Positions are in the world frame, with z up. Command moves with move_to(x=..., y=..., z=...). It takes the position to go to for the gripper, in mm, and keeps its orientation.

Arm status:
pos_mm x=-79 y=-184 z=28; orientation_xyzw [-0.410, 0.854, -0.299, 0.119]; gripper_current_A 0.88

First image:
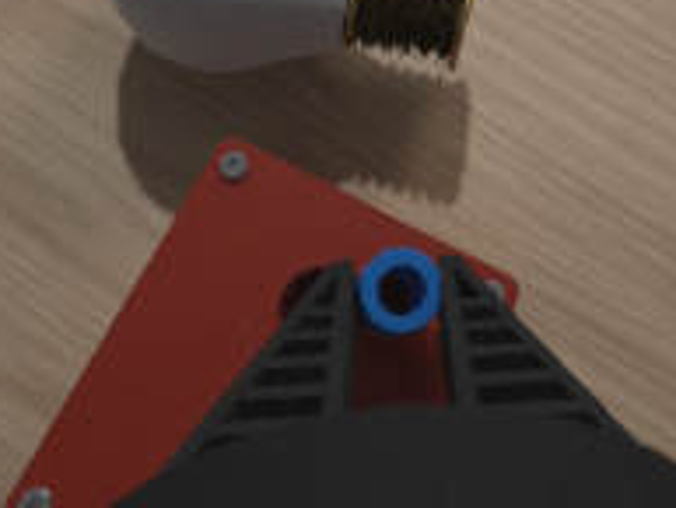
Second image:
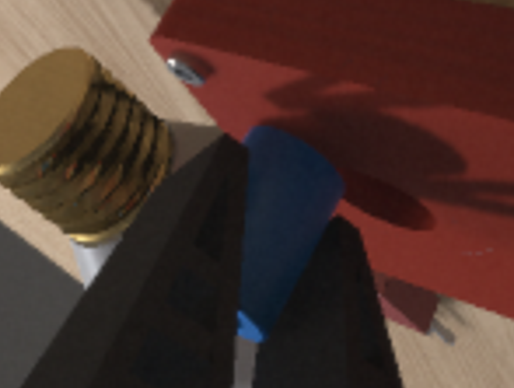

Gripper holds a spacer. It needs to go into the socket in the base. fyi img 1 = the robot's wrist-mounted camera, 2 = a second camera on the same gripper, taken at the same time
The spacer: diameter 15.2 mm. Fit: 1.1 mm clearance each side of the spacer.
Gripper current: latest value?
0.88 A
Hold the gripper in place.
move_to(x=-79, y=-184, z=28)
